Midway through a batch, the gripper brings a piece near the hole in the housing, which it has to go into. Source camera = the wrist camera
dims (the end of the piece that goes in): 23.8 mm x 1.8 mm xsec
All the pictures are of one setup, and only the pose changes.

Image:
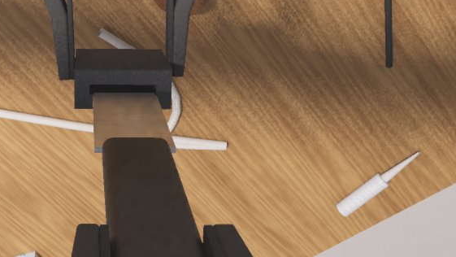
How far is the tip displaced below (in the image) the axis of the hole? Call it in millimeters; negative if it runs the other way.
0
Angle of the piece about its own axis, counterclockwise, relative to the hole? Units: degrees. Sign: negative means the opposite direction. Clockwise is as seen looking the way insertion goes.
0
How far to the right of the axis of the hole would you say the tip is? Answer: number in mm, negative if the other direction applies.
0
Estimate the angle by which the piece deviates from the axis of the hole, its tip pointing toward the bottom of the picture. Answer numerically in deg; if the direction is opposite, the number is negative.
0
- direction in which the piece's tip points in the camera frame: [-0.01, -0.26, 0.96]

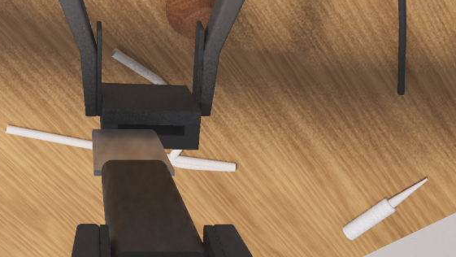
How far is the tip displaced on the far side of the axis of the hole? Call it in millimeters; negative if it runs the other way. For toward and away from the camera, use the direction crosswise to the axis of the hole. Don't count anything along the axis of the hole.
-3
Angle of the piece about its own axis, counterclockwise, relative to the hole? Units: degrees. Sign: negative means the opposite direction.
+2
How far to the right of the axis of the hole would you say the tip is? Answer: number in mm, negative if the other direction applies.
-11
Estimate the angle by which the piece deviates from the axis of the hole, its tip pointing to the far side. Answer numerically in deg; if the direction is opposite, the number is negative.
+6
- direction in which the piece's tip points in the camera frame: [-0.01, -0.15, 0.99]

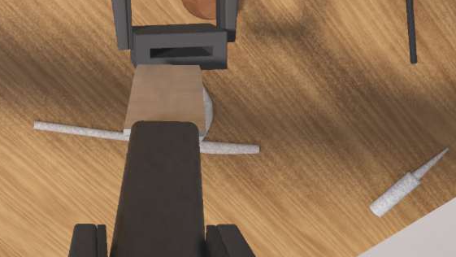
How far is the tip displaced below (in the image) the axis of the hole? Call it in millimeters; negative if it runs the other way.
+2
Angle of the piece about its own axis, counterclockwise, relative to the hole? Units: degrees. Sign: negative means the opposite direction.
-1
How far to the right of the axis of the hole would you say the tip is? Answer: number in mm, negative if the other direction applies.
-9
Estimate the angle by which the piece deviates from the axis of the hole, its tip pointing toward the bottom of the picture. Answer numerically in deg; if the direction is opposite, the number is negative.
-9
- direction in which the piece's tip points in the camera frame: [0.12, -0.34, 0.93]

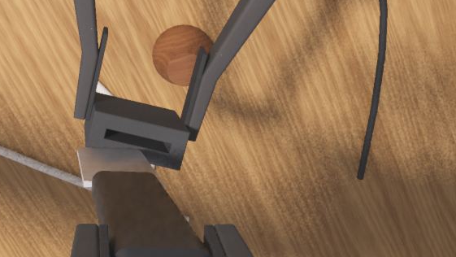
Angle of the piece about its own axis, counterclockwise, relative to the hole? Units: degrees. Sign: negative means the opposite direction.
+11
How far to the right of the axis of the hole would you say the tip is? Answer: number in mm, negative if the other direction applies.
-12
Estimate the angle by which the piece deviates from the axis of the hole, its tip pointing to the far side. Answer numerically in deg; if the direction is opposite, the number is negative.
+5
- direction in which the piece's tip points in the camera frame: [-0.05, -0.10, 0.99]

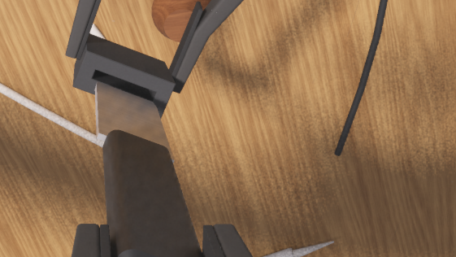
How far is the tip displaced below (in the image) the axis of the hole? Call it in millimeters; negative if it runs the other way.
0
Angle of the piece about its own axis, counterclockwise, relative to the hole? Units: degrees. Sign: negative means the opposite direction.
0
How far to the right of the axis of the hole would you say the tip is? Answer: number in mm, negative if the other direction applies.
0
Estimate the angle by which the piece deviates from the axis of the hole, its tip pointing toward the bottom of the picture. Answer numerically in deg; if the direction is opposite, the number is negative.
0
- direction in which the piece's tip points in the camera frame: [0.00, -0.27, 0.96]
